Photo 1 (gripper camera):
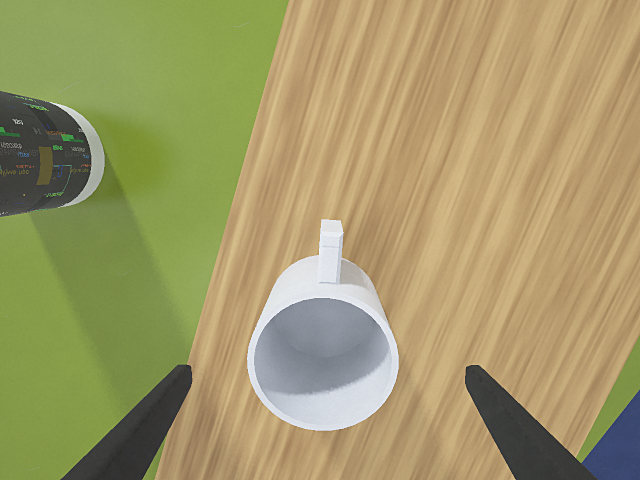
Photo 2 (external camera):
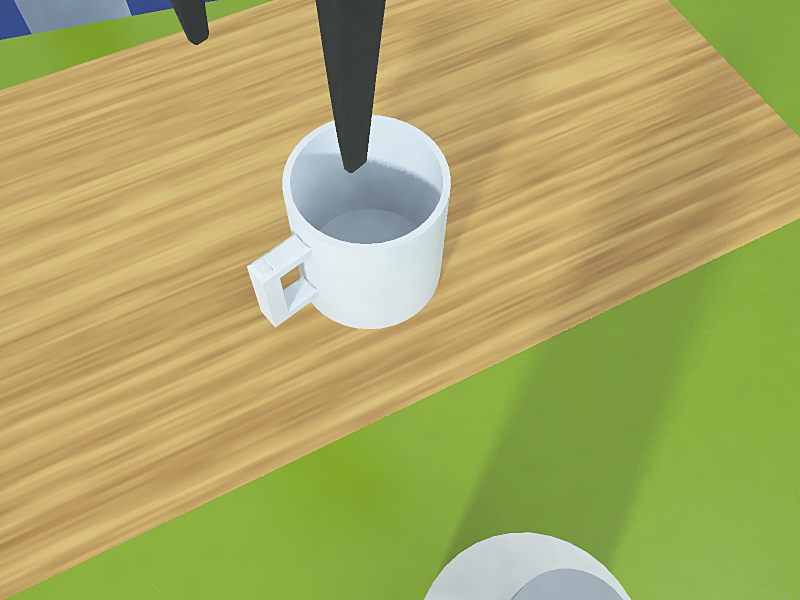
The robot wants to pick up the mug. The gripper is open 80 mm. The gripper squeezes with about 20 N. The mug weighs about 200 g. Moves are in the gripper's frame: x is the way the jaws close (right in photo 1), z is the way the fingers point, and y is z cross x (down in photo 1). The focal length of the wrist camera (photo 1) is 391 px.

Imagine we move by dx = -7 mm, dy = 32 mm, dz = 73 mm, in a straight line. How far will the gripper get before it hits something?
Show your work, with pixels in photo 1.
Path of the gripper's tip: (327, 374) to (313, 357)
Height above the table: 160 mm to 88 mm
Nothing is in the way.
Answer: All the way
